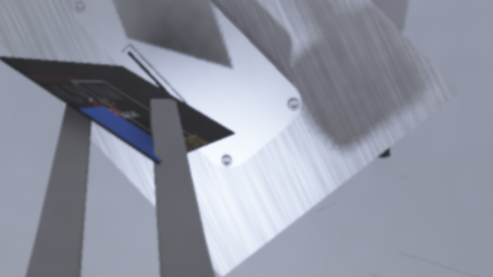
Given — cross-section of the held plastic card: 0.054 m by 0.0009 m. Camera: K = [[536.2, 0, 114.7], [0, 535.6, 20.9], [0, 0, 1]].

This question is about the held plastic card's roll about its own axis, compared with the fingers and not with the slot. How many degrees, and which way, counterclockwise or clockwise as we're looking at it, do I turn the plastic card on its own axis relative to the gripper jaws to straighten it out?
29 degrees counterclockwise

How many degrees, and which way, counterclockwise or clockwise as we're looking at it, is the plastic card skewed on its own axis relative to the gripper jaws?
29 degrees clockwise

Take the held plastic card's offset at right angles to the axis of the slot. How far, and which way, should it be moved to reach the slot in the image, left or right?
2.5 mm left

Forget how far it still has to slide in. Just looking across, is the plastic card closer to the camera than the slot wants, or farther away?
closer

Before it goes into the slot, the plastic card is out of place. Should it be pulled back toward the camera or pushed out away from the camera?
Pushed out

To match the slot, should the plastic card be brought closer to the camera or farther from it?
Farther

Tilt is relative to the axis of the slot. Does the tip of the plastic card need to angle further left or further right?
Further left

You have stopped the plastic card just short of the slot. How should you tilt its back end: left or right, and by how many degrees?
Right, 17°

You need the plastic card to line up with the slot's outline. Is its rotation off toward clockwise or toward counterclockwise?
It's off toward counterclockwise.

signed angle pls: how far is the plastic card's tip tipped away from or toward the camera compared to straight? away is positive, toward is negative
+8°

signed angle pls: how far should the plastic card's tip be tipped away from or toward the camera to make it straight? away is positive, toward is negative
-8°
